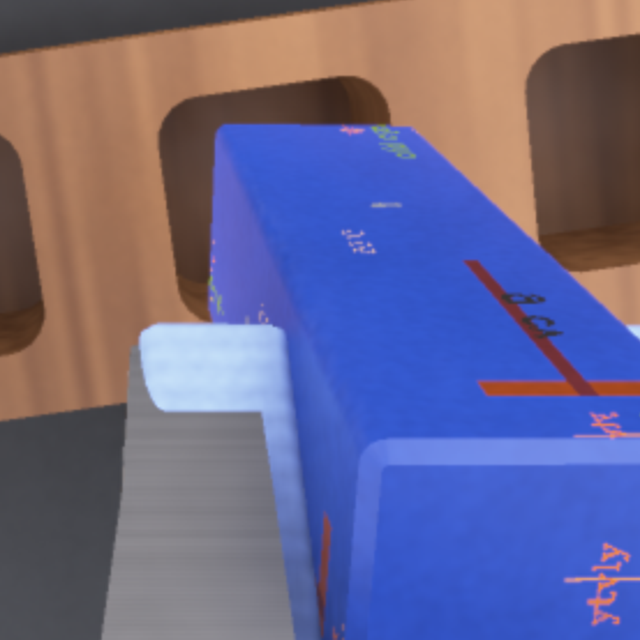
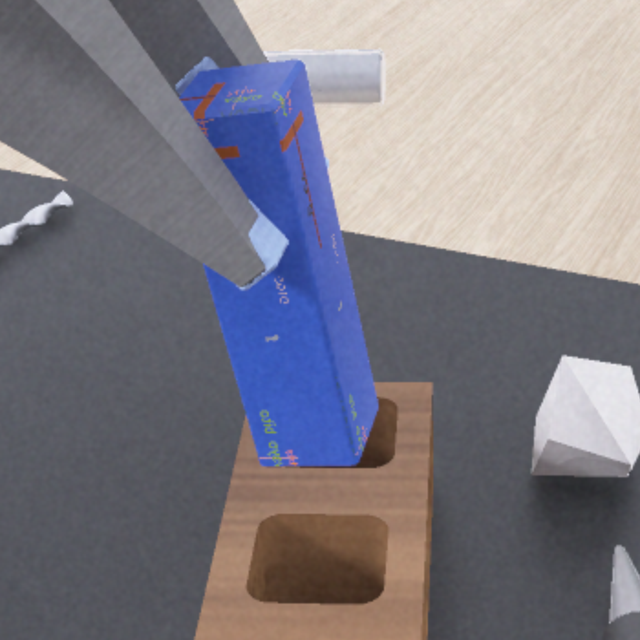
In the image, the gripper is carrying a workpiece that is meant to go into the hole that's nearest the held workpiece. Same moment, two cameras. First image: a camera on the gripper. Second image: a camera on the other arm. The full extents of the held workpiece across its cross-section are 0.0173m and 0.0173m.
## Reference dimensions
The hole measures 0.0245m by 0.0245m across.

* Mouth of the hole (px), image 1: (283, 201)
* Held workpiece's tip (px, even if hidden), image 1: (310, 220)
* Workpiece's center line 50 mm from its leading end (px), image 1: (467, 490)
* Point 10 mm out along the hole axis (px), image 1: (296, 214)
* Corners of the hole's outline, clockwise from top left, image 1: (152, 102), (385, 69), (409, 297), (183, 329)
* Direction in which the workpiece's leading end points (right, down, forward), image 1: [-0.05, -0.32, 0.95]
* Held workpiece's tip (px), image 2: (321, 438)
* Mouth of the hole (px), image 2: (318, 557)
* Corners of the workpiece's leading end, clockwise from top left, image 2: (289, 412), (375, 410), (355, 465), (265, 466)
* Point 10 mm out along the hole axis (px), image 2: (315, 514)
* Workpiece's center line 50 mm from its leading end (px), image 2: (253, 167)
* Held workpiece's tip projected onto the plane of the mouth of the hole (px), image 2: (329, 554)
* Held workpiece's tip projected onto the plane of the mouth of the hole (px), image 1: (272, 185)
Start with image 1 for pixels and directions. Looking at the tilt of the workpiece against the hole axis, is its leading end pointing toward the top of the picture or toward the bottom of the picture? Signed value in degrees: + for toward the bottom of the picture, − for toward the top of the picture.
-8
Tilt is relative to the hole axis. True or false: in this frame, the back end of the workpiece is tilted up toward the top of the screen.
False
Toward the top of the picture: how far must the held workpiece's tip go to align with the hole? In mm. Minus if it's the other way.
-1.7
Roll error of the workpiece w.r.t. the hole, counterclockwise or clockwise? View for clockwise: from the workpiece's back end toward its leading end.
Clockwise
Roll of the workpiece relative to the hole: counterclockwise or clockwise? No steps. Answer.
Clockwise
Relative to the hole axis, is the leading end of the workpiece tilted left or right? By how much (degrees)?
Left, 1°
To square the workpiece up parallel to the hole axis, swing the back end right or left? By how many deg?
Left, 1°
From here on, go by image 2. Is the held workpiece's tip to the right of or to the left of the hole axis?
Right
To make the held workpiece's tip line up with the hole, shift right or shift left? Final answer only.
Left
